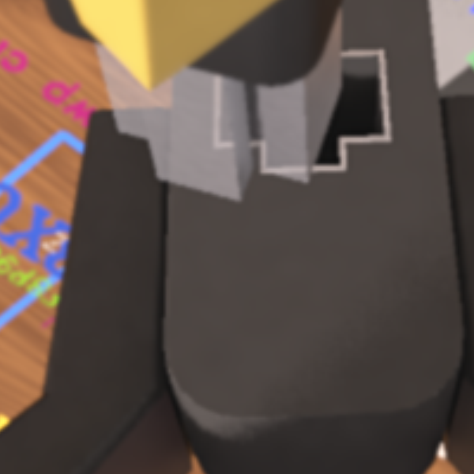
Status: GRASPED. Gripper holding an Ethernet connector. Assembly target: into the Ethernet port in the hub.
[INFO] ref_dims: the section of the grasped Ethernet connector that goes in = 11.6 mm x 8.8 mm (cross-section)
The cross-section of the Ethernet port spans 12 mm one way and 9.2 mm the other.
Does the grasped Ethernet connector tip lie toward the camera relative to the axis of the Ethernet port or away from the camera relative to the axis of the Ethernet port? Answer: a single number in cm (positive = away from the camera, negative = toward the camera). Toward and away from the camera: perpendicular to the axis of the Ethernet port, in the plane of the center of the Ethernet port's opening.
-1.00
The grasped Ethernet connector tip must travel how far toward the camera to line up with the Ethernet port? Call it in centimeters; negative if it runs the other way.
-1.00
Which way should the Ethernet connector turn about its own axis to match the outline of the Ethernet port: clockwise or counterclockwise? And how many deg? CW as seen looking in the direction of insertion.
19° counterclockwise
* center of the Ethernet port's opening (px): [301, 98]
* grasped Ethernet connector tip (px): [231, 111]
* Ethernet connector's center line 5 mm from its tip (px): [225, 67]
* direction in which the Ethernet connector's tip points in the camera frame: [-0.01, 0.57, 0.82]
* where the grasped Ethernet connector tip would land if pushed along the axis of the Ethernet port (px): [246, 228]
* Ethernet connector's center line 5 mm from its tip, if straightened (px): [225, 67]
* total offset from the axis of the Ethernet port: 1.10 cm
